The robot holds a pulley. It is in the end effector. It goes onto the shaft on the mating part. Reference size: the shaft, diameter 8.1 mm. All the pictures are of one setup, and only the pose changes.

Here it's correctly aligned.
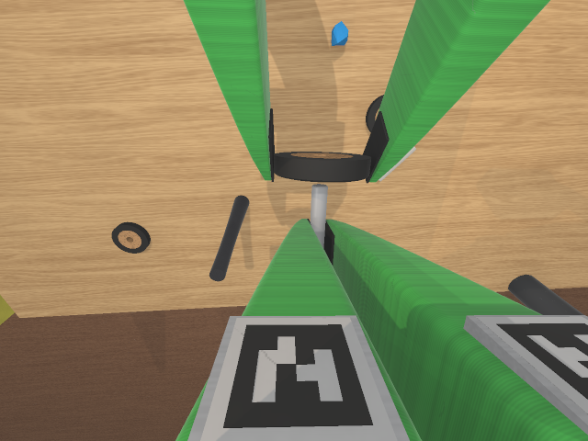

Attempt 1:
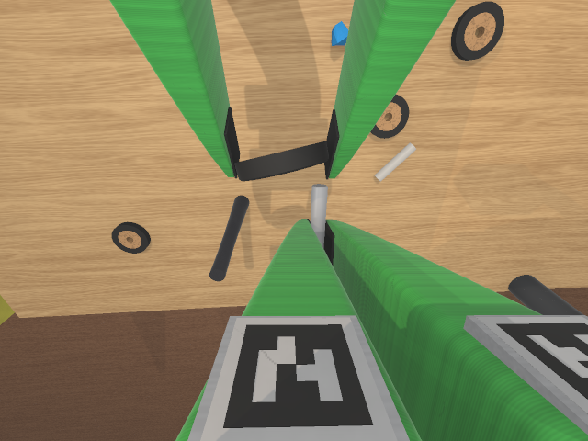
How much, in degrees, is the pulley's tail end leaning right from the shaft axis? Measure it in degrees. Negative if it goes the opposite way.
-14.3
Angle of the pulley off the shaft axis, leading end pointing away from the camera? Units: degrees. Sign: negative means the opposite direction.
-2.7
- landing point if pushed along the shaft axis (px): (284, 183)

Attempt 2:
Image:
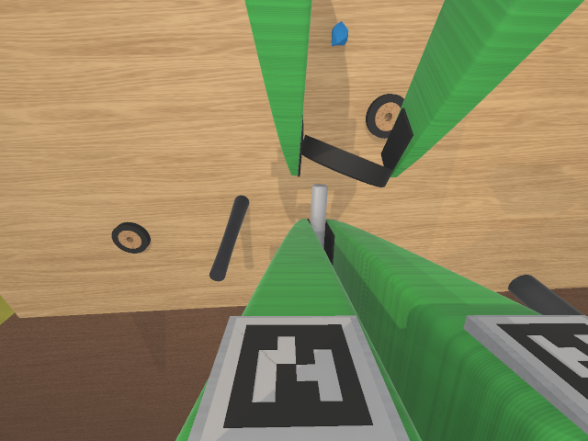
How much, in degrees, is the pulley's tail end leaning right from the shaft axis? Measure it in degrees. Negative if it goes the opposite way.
19.5
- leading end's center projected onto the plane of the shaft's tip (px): (339, 184)

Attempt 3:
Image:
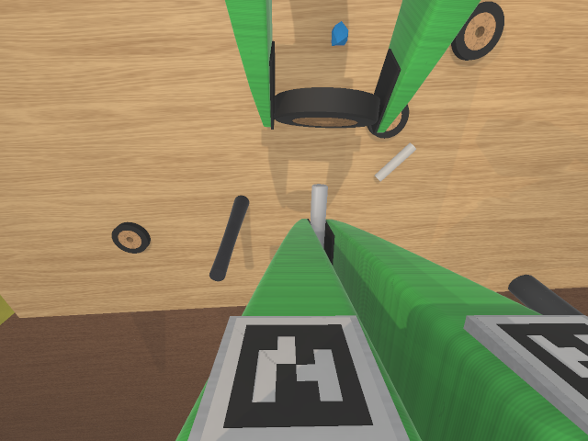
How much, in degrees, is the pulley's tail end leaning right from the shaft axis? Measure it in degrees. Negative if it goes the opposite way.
0.7
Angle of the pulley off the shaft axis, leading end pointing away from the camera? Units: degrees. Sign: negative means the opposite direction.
-5.0
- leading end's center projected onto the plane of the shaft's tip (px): (320, 185)

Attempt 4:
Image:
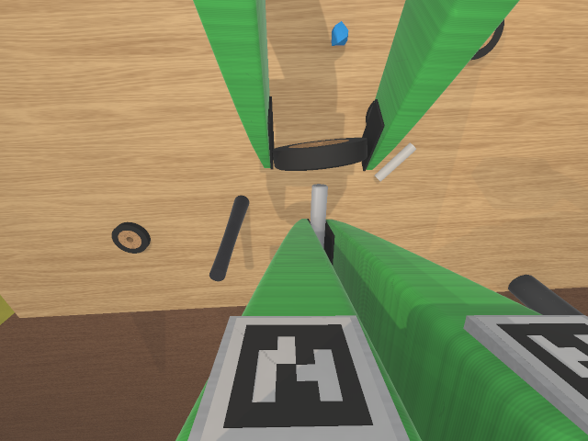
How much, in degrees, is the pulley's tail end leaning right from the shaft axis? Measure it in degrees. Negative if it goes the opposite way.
-7.9
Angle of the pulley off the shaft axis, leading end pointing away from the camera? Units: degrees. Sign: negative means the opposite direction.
2.0
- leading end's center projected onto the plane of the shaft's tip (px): (318, 183)

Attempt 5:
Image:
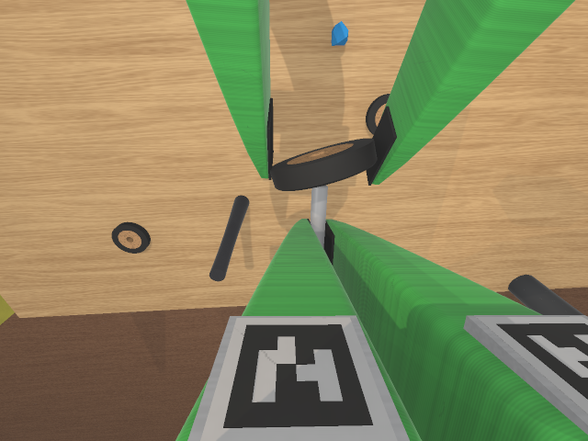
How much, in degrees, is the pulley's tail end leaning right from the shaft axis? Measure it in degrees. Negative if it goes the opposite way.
-17.4
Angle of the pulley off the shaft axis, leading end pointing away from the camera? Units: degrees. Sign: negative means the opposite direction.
2.8
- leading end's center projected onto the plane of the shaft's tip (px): (323, 190)
